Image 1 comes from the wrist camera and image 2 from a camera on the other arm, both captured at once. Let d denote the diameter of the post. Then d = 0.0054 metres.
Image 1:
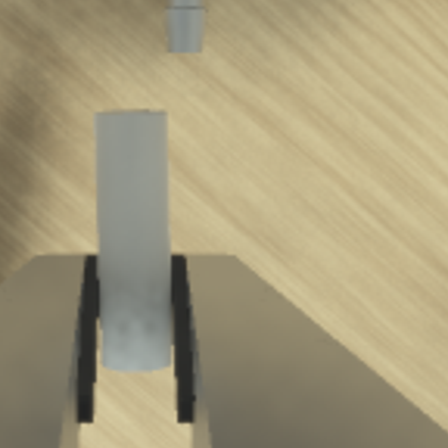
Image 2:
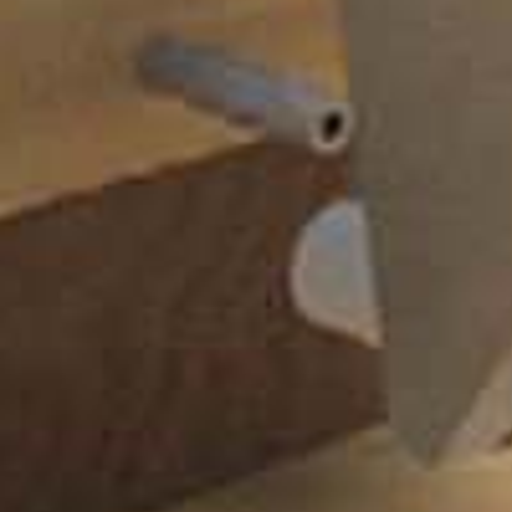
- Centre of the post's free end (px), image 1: (184, 52)
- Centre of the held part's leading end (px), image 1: (130, 111)
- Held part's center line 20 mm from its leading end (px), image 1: (134, 266)
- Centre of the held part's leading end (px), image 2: (333, 261)
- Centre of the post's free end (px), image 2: (331, 126)
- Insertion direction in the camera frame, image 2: [-0.63, -0.22, 0.75]
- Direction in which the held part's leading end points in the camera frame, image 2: [-0.65, -0.18, 0.74]
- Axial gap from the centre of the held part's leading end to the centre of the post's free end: 7.4 mm
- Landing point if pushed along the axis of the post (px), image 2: (268, 233)
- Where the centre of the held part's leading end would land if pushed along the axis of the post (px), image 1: (130, 52)

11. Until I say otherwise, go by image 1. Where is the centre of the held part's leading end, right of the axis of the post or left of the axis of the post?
Left

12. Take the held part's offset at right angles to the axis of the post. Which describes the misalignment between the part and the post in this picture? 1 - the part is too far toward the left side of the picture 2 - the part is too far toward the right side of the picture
1

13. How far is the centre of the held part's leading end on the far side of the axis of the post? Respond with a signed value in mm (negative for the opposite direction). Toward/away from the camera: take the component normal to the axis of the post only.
7.2

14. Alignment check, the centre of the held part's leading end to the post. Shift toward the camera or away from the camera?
Toward

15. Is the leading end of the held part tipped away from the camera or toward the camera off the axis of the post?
Away

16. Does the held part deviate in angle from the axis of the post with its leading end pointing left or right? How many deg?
2° left

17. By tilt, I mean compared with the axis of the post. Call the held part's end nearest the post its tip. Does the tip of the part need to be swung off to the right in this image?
Yes.

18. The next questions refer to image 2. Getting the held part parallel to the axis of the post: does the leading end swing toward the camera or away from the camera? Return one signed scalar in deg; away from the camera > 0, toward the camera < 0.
1

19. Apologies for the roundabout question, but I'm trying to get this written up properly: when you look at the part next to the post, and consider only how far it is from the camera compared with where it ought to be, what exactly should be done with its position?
Move it farther from the camera
